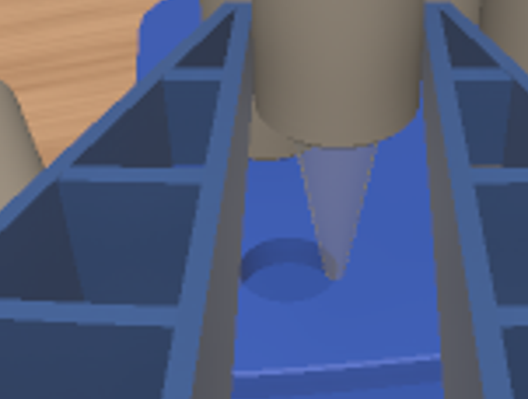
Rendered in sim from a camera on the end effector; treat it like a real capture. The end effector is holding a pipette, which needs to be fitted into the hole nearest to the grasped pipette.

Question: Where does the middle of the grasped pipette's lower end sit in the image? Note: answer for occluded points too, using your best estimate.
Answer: [334, 274]
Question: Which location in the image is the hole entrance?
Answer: [287, 268]
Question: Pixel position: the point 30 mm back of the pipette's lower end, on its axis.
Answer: [337, 61]
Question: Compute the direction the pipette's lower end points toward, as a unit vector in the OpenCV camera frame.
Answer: [-0.01, 0.89, 0.46]
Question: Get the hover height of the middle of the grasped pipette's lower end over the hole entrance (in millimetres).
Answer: 1.6 mm
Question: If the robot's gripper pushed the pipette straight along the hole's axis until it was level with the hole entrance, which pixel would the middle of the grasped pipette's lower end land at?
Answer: [334, 284]
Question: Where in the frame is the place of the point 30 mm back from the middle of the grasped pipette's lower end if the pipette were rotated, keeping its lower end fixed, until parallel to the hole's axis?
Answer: [335, 61]
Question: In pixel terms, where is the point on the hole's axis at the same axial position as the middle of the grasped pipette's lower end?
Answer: [287, 259]
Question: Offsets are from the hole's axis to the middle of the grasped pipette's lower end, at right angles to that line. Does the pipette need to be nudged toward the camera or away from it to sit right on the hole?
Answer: Away from it
